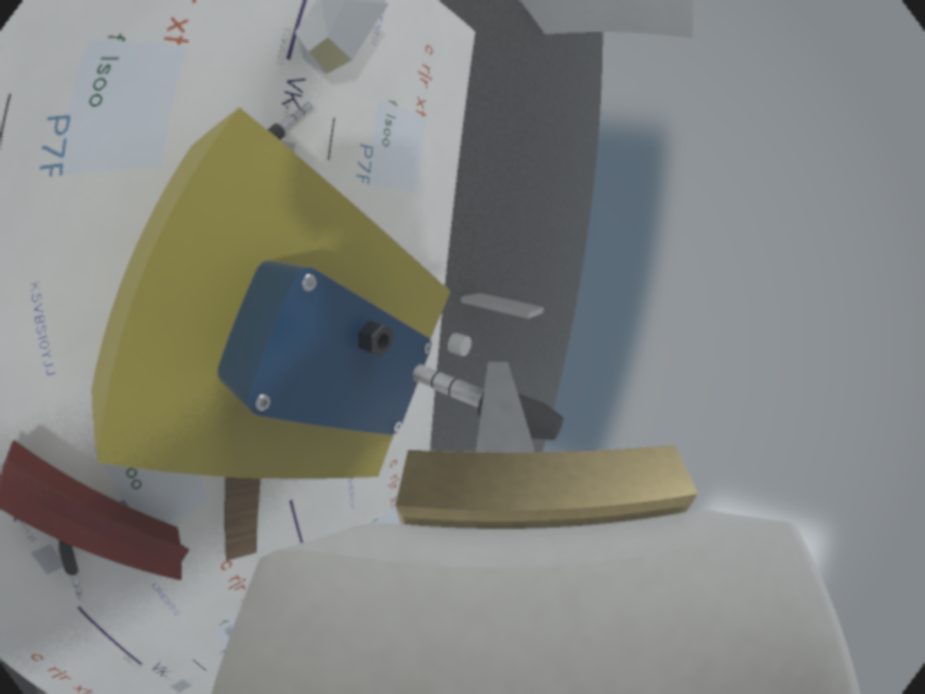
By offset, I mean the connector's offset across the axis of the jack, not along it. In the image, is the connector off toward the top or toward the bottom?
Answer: Bottom
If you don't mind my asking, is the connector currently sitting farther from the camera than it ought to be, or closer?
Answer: closer
